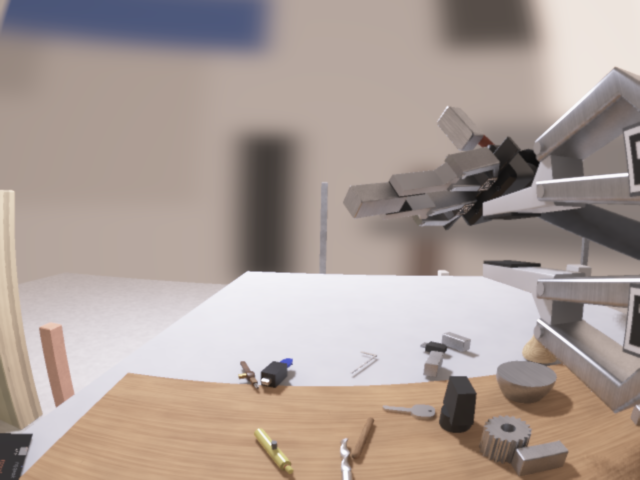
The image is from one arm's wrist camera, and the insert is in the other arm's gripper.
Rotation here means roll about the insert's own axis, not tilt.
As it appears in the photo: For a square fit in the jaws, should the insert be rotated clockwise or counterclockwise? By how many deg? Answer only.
Clockwise, 6°
